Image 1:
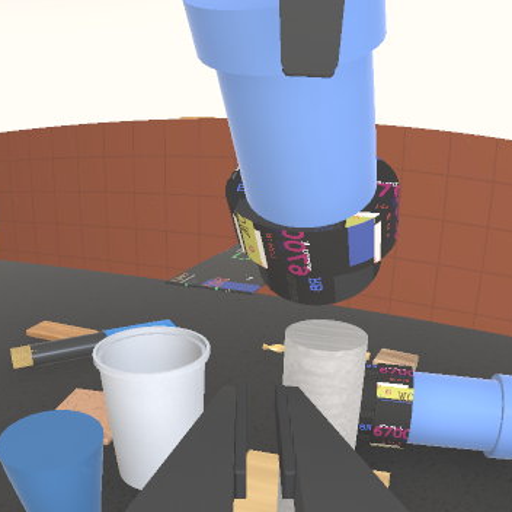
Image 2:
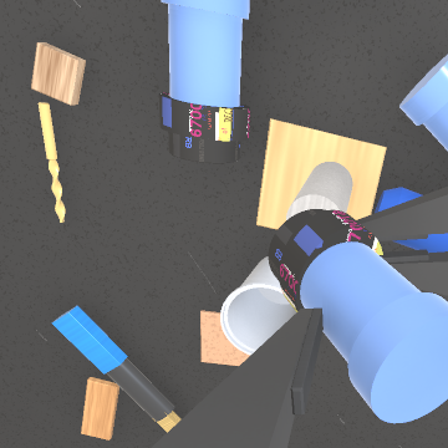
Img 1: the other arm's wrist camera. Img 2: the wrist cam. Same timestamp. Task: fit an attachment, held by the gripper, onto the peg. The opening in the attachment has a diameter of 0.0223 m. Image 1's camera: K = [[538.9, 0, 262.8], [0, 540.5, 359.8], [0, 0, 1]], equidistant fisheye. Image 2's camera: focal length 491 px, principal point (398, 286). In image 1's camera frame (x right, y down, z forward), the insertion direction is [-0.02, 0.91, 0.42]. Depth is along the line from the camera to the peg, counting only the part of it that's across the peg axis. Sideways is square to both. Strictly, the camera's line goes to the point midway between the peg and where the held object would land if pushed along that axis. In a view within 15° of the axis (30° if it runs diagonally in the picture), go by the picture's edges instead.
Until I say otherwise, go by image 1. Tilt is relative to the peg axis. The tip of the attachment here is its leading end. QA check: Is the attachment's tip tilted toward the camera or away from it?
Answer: The tip is tilted 33° away from the camera.
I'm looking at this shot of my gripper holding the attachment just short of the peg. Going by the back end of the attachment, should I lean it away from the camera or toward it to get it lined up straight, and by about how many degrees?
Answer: Away from the camera, 33°
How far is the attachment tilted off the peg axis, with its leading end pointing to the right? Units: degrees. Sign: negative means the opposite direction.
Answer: 6
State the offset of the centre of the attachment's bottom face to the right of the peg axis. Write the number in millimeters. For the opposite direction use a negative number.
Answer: -2.9
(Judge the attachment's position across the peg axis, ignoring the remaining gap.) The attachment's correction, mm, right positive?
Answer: 2.9 mm
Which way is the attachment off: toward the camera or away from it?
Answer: Toward the camera, 0.9 mm.
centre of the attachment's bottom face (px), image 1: (319, 258)
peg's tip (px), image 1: (326, 334)
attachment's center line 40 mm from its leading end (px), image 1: (301, 109)
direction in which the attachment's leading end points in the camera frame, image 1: [0.16, 0.54, 0.83]
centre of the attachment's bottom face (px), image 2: (309, 249)
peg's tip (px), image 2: (314, 222)
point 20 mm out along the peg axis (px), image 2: (306, 241)
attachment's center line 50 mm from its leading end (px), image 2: (391, 333)
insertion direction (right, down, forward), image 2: [-0.03, -0.42, 0.91]
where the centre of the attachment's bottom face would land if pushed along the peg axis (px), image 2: (317, 230)
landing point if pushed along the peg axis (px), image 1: (314, 334)
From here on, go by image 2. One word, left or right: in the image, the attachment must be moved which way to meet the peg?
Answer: left
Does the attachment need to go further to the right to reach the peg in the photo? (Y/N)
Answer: N
